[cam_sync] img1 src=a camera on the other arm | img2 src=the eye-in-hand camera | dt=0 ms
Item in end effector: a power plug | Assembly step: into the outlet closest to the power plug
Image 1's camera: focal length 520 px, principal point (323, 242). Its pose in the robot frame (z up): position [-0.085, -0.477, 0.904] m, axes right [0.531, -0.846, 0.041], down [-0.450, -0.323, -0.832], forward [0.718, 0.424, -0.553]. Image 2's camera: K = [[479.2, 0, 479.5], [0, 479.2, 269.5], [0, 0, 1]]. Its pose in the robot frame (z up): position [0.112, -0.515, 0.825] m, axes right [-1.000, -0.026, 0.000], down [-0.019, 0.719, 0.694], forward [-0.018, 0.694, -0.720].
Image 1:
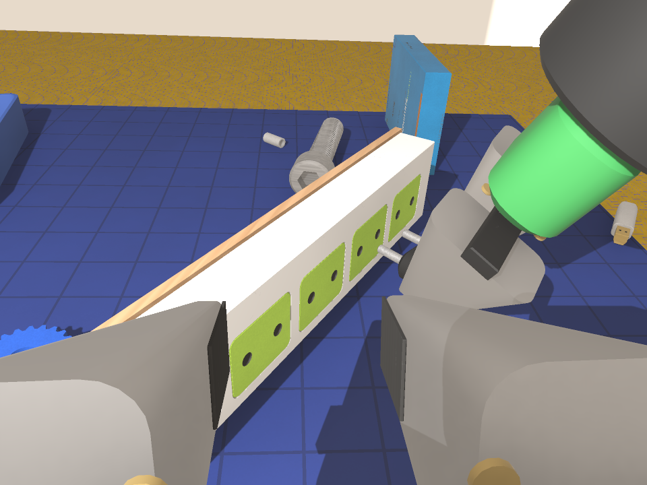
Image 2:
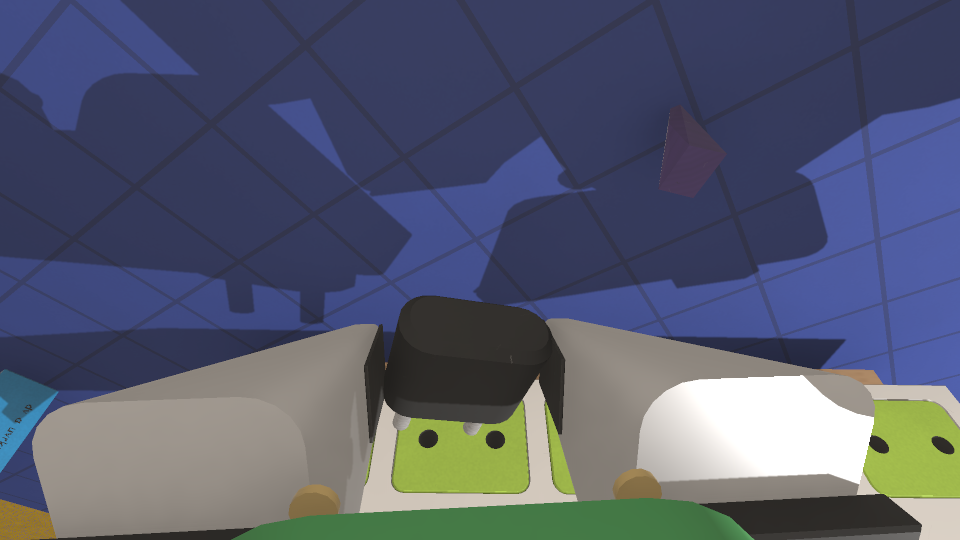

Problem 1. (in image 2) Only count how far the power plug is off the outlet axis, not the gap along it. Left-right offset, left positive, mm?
7.0 mm
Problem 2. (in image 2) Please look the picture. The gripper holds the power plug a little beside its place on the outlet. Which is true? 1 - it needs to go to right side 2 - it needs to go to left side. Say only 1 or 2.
1
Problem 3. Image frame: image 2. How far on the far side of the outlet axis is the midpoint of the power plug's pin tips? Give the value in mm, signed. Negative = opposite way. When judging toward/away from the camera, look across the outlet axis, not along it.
-0.5
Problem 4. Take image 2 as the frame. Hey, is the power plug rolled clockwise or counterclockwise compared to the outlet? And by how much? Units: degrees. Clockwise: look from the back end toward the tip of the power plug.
counterclockwise, 3 degrees
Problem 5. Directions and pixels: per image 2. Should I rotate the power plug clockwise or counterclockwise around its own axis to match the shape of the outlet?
clockwise
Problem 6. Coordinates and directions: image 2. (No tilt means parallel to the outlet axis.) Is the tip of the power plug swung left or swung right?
It's swung left.
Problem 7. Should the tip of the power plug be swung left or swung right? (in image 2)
It should be swung right.
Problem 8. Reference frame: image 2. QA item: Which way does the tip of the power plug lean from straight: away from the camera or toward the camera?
The tip leans 2° away from the camera.
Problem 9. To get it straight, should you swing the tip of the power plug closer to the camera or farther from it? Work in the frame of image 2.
closer
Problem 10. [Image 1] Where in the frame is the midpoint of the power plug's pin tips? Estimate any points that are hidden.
(392, 240)
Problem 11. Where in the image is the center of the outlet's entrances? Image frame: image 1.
(368, 242)
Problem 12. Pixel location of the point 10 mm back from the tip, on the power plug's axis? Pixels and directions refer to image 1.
(407, 248)
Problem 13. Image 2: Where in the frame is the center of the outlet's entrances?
(461, 439)
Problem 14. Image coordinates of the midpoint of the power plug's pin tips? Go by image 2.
(435, 426)
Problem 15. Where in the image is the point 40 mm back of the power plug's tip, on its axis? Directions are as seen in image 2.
(474, 338)
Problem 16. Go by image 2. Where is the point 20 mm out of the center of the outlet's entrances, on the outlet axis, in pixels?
(461, 401)
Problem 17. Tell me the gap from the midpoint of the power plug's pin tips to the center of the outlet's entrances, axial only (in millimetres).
9.4 mm
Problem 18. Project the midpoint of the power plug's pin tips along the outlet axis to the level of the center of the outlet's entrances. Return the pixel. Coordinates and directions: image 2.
(437, 442)
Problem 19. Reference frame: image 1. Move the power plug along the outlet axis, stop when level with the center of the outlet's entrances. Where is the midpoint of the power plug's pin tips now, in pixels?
(375, 234)
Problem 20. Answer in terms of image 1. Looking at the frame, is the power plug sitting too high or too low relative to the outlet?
Too high
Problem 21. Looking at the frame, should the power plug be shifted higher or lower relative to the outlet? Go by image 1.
Lower
